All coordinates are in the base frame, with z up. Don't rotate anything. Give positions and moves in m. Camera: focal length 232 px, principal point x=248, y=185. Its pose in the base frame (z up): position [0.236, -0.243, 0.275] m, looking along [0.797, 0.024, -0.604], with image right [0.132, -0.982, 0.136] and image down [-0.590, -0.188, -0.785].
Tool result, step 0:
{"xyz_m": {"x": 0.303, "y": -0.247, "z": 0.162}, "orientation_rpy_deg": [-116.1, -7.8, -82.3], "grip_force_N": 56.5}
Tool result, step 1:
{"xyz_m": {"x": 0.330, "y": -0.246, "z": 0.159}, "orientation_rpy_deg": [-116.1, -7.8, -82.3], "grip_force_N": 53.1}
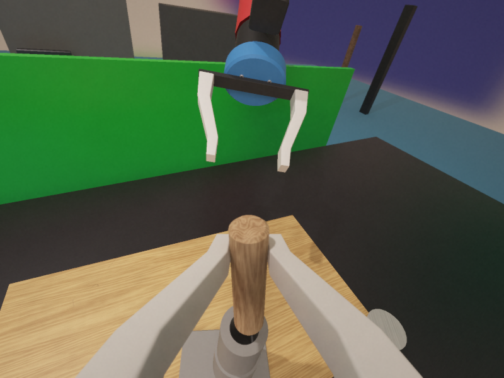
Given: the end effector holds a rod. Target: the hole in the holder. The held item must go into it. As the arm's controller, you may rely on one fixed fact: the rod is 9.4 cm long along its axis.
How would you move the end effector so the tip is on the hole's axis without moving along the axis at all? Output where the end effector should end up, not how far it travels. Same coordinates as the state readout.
{"x": 0.327, "y": -0.244, "z": 0.159}
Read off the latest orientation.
[-116.1, -7.8, -82.3]
